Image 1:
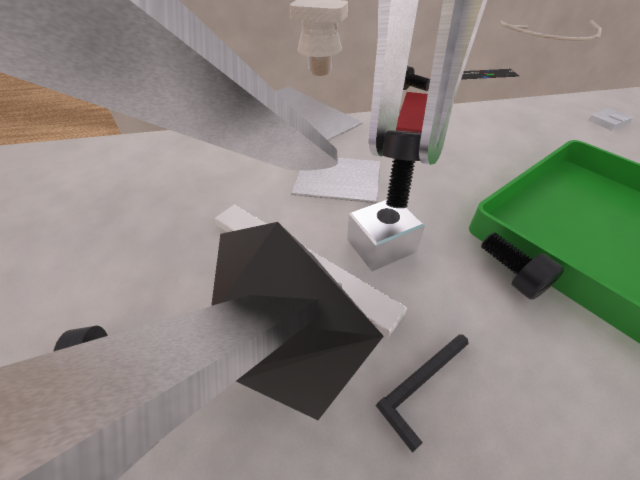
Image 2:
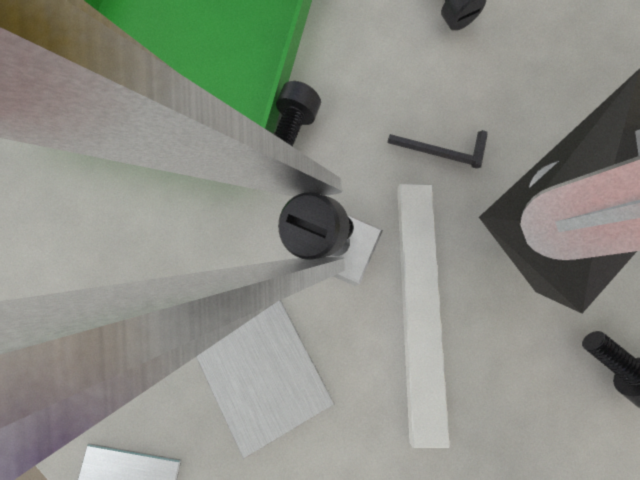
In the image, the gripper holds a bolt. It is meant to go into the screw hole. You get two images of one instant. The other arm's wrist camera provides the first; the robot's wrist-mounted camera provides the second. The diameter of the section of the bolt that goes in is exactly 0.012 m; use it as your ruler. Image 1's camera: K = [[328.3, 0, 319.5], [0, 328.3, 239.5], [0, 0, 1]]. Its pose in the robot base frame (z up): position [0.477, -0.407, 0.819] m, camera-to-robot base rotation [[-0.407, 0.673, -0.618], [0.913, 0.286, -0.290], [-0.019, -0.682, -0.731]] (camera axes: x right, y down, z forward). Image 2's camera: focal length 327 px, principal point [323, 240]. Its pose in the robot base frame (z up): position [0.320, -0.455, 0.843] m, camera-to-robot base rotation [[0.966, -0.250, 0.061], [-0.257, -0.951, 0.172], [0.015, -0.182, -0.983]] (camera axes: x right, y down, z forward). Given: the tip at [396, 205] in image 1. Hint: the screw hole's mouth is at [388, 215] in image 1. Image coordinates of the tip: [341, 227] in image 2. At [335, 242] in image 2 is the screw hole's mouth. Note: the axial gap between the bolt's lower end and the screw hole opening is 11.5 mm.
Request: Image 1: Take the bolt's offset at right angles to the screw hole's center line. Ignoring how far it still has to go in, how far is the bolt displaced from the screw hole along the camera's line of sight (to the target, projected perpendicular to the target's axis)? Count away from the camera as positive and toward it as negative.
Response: -3.5 mm

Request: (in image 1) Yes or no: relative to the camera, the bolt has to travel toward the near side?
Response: No

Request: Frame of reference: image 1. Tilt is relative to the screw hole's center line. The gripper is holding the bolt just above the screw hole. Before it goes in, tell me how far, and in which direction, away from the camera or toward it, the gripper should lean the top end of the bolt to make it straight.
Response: 25.0 degrees, toward the camera

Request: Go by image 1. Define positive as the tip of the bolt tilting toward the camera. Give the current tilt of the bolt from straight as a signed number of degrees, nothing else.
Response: 25.0

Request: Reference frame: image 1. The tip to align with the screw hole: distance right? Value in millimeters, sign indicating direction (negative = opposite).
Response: -3.3

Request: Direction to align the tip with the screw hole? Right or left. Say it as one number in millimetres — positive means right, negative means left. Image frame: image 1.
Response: -3.3
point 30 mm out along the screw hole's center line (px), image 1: [396, 172]
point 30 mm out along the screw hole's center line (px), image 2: [340, 228]
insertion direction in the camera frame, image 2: [-0.02, 0.18, 0.98]
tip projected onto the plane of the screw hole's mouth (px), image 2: [339, 233]
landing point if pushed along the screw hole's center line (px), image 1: [393, 221]

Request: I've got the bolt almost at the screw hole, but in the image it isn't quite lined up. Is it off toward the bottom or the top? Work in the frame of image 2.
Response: top

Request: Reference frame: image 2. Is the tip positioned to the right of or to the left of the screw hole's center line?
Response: right
